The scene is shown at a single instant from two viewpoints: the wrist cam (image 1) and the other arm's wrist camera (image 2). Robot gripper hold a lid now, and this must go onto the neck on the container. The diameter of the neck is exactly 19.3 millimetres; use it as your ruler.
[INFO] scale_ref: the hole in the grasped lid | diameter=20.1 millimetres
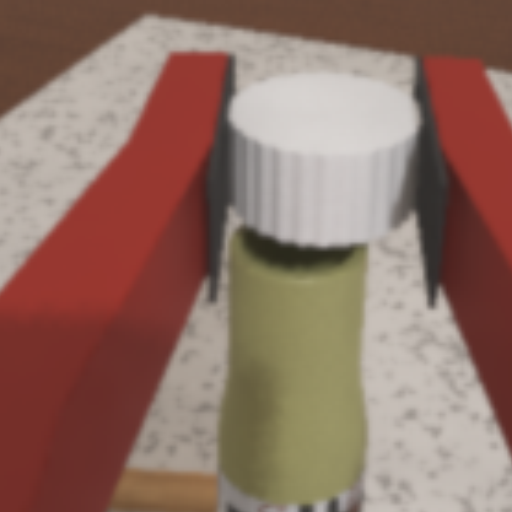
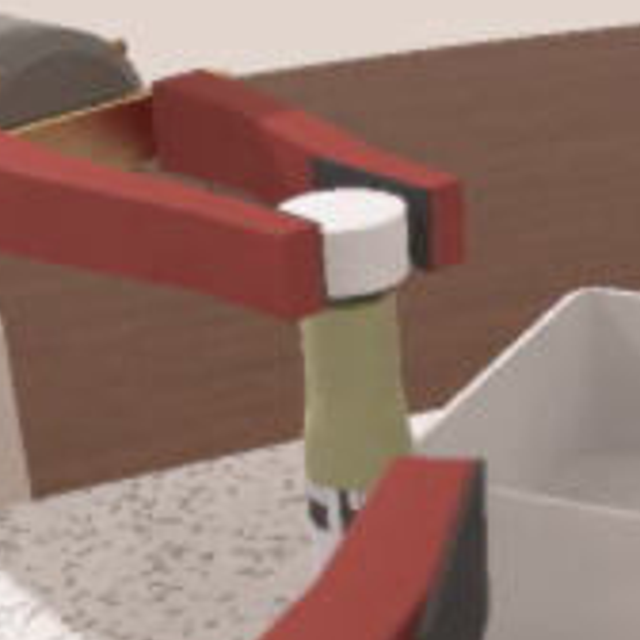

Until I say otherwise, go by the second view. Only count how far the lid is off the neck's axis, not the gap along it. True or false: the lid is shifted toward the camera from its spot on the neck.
True

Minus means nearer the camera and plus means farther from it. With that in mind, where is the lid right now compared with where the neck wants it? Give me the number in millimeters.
-4.4 mm
